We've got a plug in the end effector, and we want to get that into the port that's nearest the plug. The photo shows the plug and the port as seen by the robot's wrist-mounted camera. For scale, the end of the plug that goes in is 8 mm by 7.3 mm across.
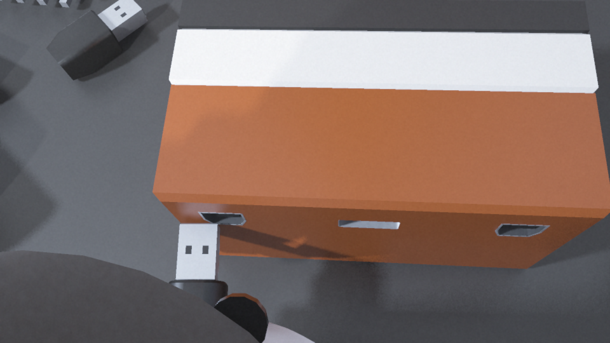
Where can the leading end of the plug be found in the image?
(201,226)
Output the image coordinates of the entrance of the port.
(224,218)
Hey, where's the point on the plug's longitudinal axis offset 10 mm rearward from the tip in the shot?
(199,272)
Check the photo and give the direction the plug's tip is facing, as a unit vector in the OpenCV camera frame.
[0.00, -0.95, 0.31]
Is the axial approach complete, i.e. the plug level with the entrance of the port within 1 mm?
yes
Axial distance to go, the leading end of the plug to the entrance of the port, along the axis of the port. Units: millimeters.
0.5 mm
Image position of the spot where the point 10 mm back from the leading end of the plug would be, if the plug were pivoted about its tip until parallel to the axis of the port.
(195,272)
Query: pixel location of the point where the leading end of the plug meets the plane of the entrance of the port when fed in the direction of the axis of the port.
(202,224)
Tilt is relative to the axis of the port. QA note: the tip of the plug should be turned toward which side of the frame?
Right
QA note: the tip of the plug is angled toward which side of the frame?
Left
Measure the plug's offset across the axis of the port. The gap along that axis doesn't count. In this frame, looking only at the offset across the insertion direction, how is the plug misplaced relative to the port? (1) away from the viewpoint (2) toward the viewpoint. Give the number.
1
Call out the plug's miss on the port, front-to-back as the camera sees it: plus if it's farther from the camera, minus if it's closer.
+6.2 mm
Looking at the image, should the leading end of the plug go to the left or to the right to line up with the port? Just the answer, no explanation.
right
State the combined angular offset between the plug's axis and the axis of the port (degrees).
5
